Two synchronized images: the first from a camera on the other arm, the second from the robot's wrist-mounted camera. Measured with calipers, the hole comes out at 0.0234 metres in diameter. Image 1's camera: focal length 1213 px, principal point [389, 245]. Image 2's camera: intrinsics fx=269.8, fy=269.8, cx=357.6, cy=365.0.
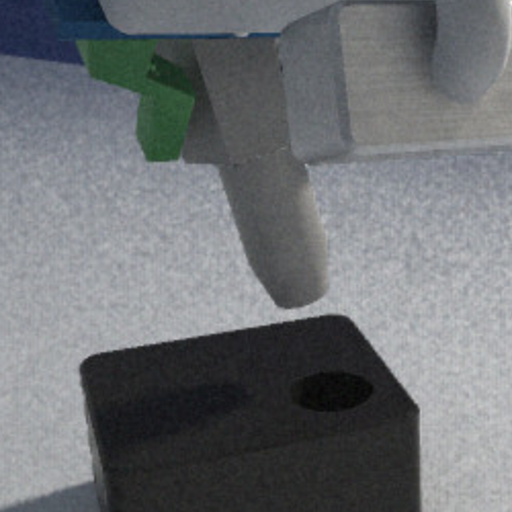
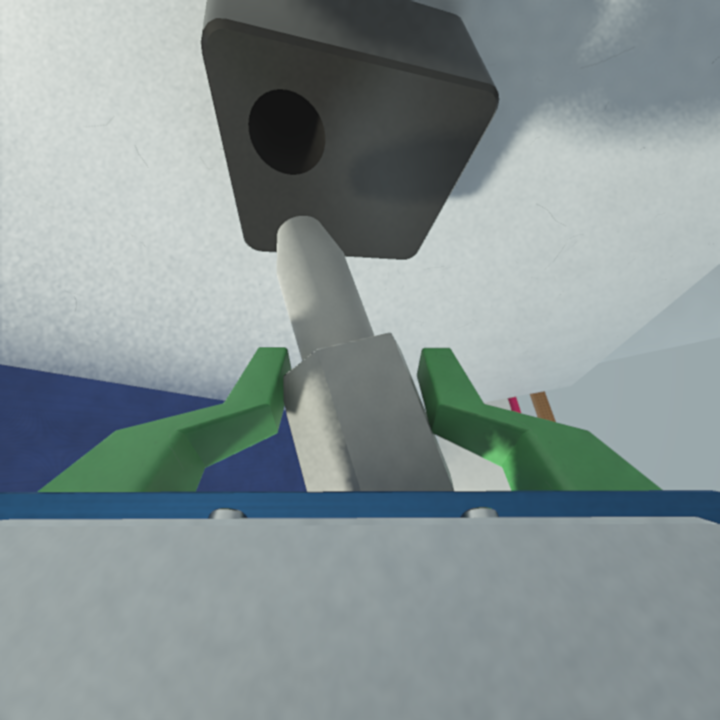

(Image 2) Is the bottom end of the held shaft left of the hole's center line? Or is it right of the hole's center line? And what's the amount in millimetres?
Right, 2.2 mm
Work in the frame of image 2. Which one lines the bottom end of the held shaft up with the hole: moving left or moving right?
Left
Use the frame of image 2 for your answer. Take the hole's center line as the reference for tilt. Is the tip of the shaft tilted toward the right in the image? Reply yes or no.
no
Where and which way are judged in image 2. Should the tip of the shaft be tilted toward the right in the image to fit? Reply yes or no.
yes
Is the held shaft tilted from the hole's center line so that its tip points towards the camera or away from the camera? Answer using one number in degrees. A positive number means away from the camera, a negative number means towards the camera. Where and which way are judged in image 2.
-3
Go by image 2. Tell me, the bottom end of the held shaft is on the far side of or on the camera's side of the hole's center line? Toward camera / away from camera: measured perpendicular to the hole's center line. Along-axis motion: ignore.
Far side
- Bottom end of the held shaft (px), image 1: [301, 295]
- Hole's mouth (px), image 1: [331, 391]
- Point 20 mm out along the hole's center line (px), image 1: [327, 326]
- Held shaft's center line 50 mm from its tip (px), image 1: [250, 132]
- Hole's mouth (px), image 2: [288, 137]
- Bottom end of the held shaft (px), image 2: [300, 235]
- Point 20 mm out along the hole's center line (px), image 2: [290, 182]
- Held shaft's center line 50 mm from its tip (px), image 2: [346, 370]
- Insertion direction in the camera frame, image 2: [-0.12, -0.93, 0.34]
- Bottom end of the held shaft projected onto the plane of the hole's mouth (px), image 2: [297, 186]
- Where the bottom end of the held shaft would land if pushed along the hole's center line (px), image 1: [306, 369]
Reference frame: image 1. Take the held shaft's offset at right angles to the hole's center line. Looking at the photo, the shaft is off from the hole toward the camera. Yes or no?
No
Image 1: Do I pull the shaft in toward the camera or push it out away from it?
Pull it in toward the camera, 14.3 mm.
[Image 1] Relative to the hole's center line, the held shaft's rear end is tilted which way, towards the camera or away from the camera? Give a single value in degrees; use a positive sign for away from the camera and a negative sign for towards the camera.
-1
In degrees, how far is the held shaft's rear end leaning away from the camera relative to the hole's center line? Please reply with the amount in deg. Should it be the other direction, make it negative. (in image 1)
-1
